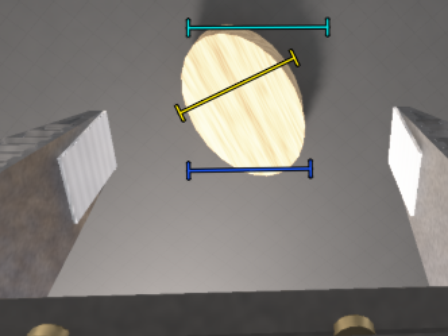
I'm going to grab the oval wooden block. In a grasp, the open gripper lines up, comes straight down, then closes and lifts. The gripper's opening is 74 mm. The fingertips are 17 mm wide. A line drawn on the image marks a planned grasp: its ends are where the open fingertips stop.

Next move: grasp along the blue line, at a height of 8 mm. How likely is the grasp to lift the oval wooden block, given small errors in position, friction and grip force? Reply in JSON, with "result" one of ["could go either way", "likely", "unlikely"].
{"result": "unlikely"}
